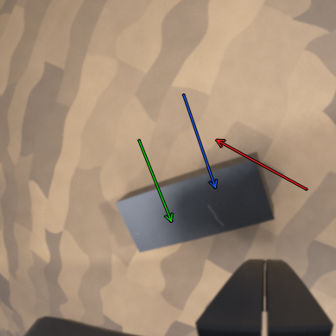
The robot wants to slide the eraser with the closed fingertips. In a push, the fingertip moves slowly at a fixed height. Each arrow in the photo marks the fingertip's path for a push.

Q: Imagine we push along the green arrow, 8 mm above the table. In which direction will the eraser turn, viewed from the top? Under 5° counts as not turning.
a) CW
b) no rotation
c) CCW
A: c
